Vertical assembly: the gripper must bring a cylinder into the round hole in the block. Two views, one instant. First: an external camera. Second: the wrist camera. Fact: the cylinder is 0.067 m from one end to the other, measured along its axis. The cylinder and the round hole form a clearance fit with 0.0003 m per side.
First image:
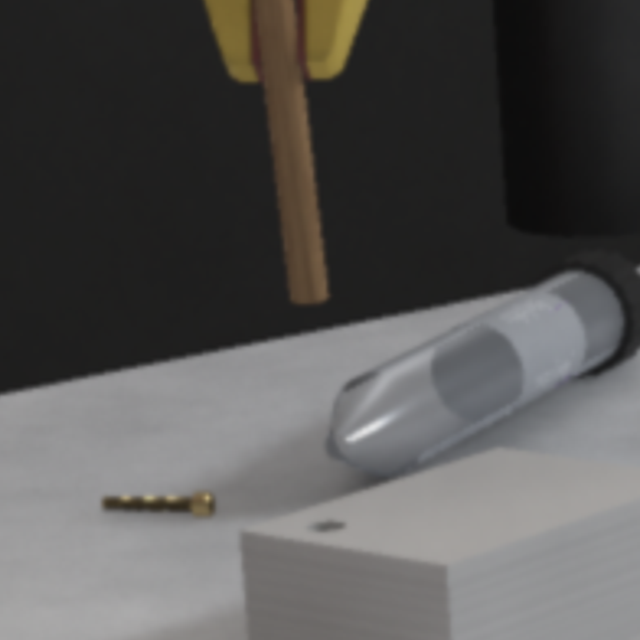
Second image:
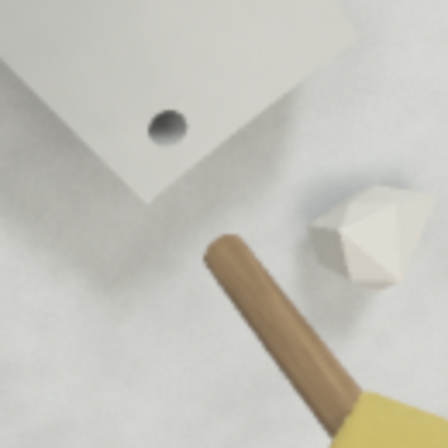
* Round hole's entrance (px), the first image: (326, 526)
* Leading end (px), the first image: (309, 297)
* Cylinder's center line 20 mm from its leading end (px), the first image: (294, 172)
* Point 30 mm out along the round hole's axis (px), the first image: (311, 335)
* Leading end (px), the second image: (224, 252)
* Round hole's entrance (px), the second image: (167, 128)
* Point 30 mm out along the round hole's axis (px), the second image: (214, 228)
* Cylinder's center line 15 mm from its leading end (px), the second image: (281, 328)
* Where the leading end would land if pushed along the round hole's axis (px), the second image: (166, 128)
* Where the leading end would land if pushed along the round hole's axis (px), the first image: (326, 526)
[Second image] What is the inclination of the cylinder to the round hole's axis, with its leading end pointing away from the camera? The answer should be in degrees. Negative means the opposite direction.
-7
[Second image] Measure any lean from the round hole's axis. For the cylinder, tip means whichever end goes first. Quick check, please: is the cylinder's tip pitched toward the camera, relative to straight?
Yes
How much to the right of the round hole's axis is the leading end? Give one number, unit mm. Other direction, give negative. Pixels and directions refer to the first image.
0.0
